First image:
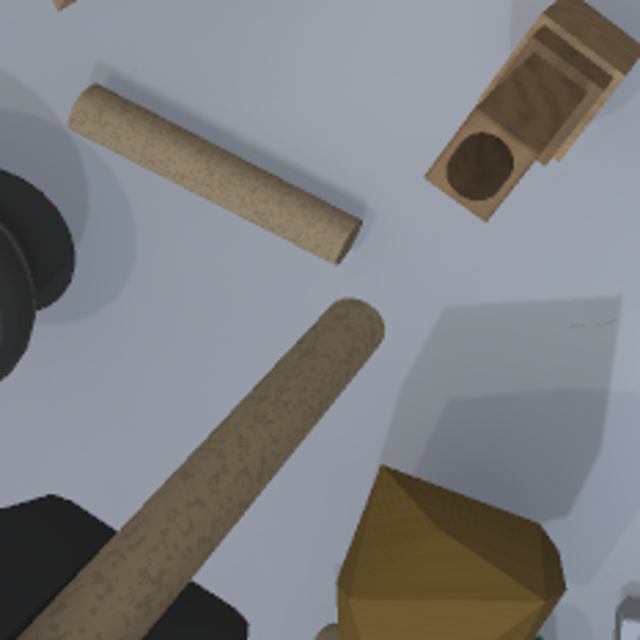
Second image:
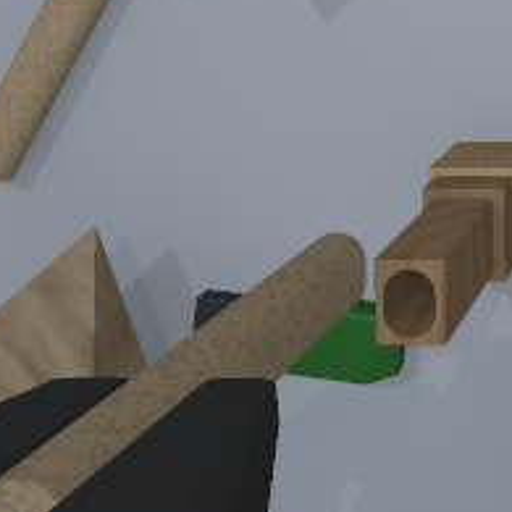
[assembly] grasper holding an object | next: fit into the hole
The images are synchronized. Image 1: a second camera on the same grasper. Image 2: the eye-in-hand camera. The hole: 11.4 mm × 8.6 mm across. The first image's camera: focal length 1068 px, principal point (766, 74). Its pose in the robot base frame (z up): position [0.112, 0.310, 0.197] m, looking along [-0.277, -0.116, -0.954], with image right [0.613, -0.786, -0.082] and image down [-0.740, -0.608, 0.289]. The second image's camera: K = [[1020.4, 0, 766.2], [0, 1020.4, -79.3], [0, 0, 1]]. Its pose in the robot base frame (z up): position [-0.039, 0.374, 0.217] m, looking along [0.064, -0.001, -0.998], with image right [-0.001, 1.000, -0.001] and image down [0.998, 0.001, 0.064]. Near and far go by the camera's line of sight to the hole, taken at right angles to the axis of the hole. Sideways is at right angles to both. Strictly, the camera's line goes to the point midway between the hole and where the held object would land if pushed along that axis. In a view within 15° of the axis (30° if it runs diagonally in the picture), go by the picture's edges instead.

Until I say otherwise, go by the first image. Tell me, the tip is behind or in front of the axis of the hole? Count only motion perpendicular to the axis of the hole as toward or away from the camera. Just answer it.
behind
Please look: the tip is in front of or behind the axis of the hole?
behind
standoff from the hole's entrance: 25.1 mm
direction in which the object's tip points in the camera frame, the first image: [0.11, -0.32, 0.94]
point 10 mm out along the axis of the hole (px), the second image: (386, 332)
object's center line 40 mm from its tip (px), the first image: (142, 571)
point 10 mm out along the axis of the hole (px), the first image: (454, 194)
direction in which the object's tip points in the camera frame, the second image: [0.00, -0.02, 1.00]
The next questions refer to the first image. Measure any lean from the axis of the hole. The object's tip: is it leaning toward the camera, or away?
toward
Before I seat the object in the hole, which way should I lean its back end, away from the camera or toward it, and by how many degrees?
Toward the camera, by 2.6 degrees.
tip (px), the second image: (337, 271)
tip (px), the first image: (349, 332)
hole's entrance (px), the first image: (479, 167)
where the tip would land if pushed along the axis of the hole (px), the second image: (403, 207)
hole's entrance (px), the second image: (409, 303)
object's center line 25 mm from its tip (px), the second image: (242, 352)
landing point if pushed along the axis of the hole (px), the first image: (426, 245)
